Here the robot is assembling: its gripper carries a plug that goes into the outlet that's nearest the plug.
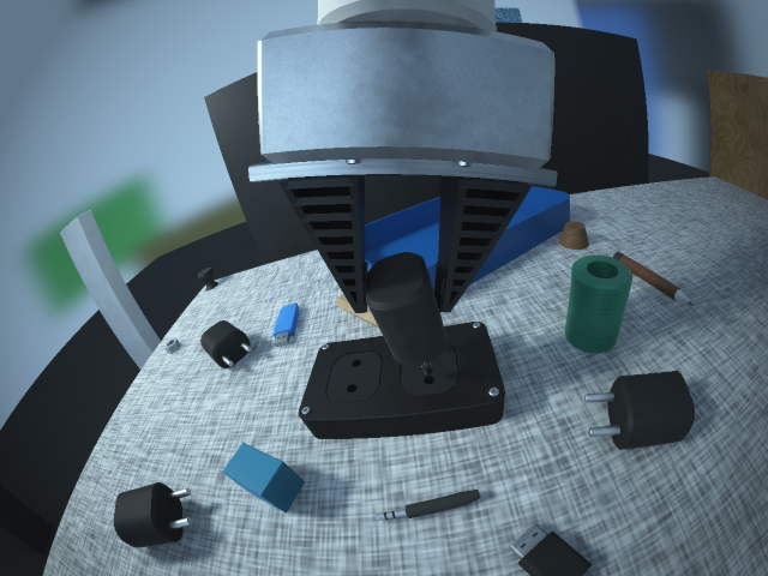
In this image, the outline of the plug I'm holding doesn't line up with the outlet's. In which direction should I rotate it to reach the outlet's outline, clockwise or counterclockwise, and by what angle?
Clockwise, 4°.

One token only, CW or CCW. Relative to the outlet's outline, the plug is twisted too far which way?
CCW

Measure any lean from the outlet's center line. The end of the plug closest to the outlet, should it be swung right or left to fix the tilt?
It should be swung left.

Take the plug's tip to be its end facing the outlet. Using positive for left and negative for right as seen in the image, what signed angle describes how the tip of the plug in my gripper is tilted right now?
-6°

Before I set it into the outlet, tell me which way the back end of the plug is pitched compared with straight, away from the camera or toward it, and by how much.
Toward the camera by 6°
